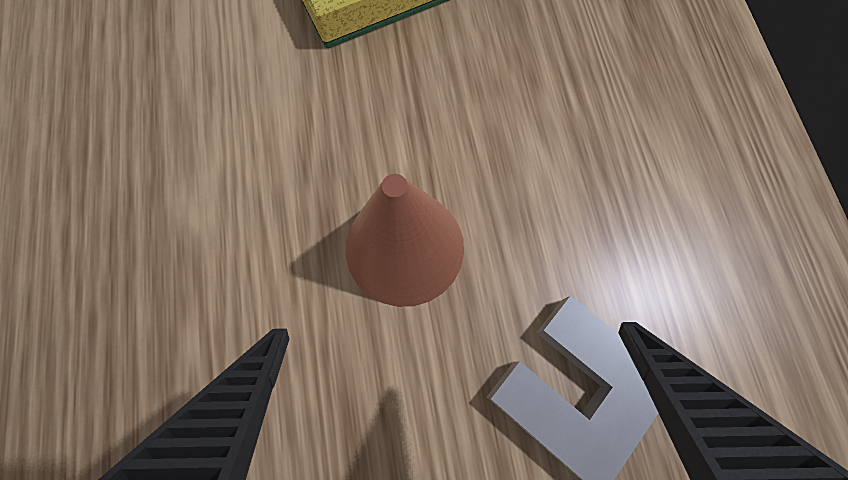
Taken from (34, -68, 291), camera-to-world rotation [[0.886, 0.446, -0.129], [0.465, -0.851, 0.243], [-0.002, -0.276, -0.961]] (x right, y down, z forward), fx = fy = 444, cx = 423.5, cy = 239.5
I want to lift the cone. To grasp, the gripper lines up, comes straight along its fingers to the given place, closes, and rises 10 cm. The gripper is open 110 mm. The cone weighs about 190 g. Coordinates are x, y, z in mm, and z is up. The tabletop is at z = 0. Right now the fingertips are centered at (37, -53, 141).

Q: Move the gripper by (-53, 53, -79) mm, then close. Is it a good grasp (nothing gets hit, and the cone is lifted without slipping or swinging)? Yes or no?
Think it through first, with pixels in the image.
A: Open fingertips: (300, 211) and (501, 207)
Their height above the table: 62 mm
Way in: clear.
The fingers overlap it by 27 mm from their tips.
Width at the pads: 40 mm
Once gripped, the pads press on it about 25° from head-on.
Weight: about 190 g
Center of mass: (402, 234)
The pads can hold that.
Answer: Yes

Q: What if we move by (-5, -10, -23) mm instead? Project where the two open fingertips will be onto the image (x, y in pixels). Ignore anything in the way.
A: (281, 355) and (572, 350)

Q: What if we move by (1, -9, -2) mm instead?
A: (279, 359) and (611, 353)

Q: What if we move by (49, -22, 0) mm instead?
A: (385, 475) and (744, 468)

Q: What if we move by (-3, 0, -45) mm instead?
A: (312, 337) and (568, 332)
